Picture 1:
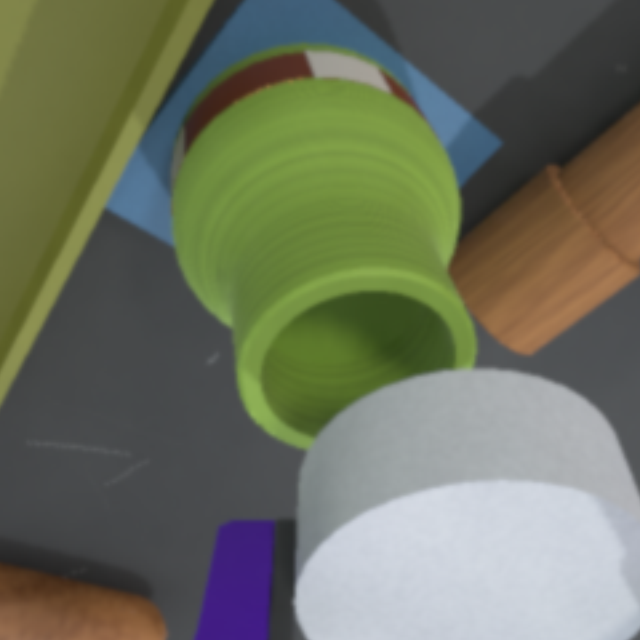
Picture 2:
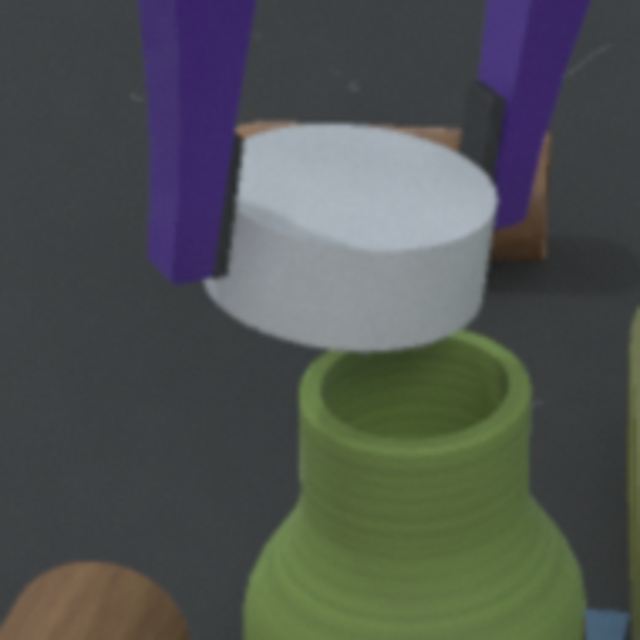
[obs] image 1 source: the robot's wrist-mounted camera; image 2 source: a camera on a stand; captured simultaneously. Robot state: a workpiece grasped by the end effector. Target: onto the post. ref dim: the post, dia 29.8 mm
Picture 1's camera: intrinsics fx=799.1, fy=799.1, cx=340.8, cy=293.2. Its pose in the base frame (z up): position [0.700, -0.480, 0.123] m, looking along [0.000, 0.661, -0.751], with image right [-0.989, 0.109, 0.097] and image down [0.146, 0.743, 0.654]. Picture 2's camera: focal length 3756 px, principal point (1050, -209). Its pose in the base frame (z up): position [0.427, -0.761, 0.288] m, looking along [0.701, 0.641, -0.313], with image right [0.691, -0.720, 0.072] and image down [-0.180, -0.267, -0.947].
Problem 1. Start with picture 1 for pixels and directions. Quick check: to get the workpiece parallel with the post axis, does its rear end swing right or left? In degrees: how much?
right, 8 degrees
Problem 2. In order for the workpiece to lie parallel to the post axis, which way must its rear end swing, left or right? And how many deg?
right, 8 degrees
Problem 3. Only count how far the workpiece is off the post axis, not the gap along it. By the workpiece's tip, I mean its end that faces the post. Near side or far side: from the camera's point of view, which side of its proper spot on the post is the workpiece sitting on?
Far side
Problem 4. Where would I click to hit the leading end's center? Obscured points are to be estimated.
(458, 486)
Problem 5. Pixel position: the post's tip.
(359, 371)
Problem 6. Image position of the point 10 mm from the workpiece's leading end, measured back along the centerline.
(471, 564)
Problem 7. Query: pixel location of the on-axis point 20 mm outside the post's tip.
(396, 500)
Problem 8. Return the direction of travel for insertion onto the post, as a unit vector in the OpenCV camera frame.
[-0.17, -0.58, 0.79]
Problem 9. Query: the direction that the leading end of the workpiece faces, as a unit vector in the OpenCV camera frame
[-0.02, -0.60, 0.80]
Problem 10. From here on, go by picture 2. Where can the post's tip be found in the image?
(415, 385)
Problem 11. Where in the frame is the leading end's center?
(343, 284)
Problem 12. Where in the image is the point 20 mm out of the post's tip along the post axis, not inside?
(414, 254)
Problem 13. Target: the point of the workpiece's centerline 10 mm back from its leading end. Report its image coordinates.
(352, 214)
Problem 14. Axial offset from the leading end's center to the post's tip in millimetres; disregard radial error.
16 mm
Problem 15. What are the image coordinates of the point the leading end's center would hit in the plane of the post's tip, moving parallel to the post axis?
(344, 390)
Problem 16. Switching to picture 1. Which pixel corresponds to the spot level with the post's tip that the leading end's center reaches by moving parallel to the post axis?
(422, 387)
